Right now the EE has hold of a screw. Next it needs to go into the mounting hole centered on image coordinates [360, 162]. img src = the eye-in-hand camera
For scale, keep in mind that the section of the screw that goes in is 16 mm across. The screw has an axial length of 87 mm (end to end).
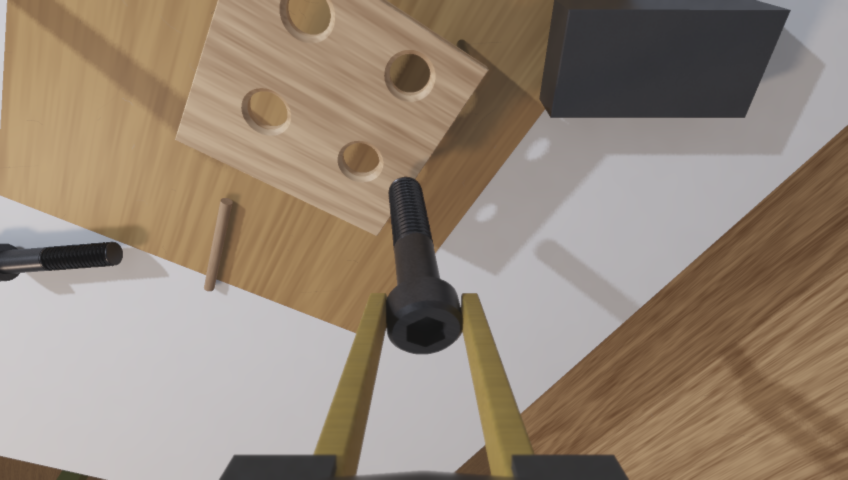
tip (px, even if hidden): (405, 190)
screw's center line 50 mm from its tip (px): (415, 258)
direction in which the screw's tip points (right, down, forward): [-0.11, -0.60, 0.79]
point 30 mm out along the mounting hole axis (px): (352, 195)
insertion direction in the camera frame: [0.00, -0.59, 0.81]
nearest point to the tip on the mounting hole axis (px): (358, 169)
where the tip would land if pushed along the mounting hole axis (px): (405, 183)

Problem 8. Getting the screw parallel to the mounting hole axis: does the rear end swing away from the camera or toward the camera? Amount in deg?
0 degrees

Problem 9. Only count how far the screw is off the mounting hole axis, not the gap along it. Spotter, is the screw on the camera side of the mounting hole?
No

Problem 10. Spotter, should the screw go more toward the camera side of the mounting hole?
Yes

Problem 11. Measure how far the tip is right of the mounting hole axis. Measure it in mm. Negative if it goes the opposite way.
22.4
